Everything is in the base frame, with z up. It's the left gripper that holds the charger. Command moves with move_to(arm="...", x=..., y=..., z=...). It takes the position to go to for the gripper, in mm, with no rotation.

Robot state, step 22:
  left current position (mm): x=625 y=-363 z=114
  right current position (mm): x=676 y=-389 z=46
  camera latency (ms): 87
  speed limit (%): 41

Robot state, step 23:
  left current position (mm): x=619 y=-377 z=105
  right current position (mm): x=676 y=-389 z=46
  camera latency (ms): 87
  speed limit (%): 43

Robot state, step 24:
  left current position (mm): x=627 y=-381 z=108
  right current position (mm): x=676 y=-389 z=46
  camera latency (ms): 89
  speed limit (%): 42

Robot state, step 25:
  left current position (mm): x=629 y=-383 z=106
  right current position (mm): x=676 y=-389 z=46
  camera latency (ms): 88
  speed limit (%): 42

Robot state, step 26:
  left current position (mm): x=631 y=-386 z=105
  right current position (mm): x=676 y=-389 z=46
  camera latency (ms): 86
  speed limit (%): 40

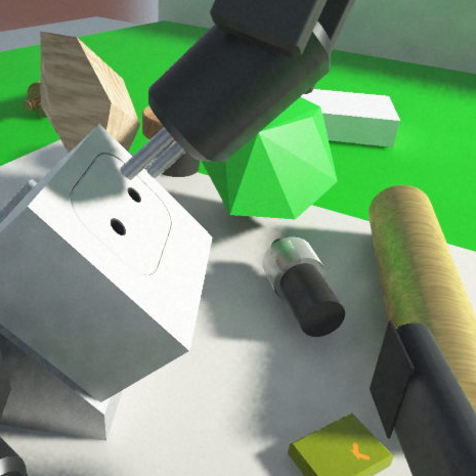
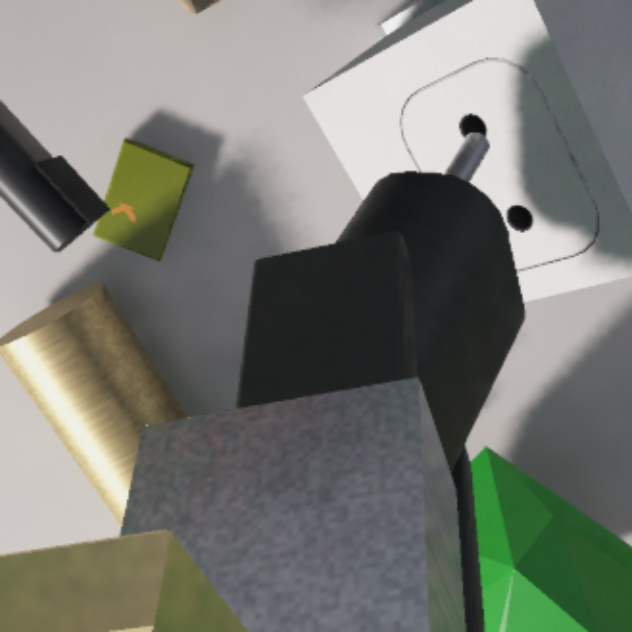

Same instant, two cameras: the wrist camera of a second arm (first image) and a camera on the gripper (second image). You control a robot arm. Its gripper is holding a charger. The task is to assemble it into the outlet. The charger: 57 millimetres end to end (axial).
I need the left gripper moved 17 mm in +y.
move_to(arm="left", x=631, y=-369, z=105)

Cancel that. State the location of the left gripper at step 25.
x=629 y=-383 z=106
